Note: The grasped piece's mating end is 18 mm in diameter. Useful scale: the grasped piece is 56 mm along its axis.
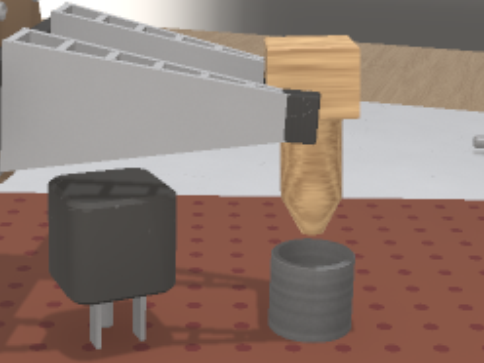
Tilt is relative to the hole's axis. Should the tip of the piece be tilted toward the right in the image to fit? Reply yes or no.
no
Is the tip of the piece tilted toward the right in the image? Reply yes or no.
yes
